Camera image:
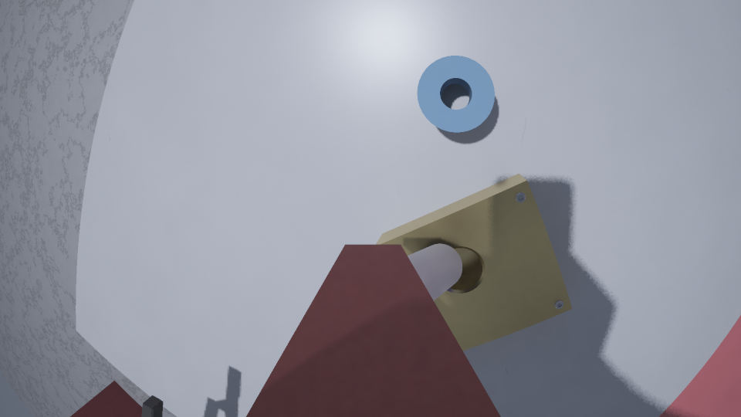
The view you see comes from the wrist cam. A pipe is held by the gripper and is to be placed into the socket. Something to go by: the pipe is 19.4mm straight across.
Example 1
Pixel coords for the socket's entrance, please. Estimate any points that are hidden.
[459, 270]

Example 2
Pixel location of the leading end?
[440, 266]

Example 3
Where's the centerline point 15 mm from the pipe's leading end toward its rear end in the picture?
[428, 273]

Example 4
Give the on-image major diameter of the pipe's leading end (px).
45

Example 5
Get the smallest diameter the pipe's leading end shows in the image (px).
42

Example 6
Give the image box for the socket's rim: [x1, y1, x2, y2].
[437, 248, 482, 291]

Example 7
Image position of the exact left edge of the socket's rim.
[437, 270]

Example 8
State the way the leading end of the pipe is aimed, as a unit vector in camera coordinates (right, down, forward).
[0.49, -0.06, 0.87]

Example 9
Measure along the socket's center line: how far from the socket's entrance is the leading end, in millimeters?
6.4 mm

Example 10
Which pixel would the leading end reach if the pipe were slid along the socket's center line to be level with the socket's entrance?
[441, 260]

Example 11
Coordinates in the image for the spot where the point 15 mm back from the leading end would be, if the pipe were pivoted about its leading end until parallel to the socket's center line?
[439, 280]

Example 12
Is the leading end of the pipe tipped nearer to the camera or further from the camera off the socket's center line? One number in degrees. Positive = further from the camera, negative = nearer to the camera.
9

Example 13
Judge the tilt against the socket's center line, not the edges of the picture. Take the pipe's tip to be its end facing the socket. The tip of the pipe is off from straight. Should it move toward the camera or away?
toward

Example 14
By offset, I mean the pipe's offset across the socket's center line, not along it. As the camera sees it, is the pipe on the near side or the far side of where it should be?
the near side

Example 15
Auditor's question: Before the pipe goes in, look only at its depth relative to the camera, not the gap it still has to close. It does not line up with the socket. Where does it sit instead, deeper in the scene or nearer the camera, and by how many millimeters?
Nearer the camera, 4.5 mm

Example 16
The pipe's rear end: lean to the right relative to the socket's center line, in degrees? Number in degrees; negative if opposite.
-17

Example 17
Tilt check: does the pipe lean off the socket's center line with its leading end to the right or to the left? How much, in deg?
17° right

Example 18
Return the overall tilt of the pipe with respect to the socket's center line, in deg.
19
